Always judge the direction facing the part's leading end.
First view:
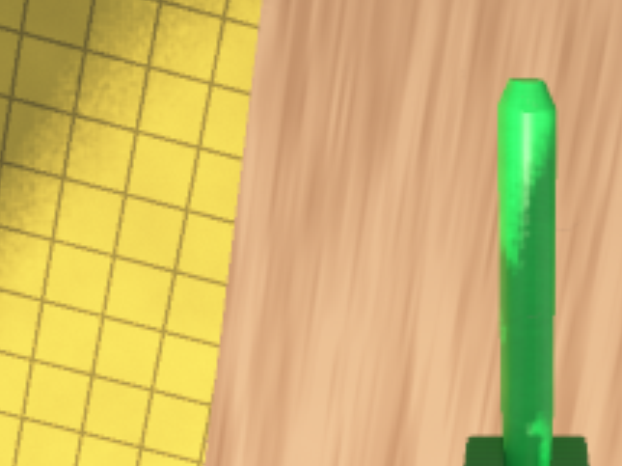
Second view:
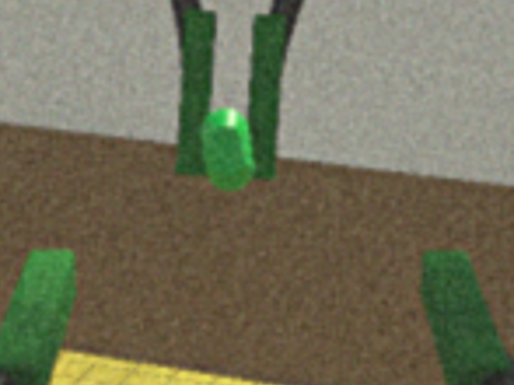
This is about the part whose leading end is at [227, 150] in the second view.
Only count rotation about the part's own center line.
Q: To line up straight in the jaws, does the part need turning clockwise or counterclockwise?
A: Clockwise
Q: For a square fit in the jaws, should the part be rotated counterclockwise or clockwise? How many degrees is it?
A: Clockwise, 11°
